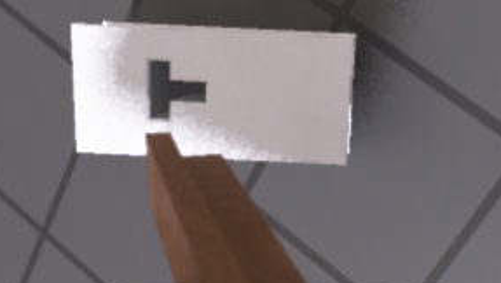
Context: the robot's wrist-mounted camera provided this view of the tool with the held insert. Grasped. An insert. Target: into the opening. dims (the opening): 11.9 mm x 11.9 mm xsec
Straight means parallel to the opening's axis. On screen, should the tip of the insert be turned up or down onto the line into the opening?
down

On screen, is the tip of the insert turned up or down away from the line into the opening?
up

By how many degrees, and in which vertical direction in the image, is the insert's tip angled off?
9° up

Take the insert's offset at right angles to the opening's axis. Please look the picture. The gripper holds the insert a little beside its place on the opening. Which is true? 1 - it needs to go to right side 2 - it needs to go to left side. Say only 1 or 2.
2

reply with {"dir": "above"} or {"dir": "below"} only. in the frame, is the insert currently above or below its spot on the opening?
{"dir": "below"}

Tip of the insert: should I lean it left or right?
Right.

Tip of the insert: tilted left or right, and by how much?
Left by 19°

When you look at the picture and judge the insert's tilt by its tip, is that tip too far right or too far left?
The tip is too far left.
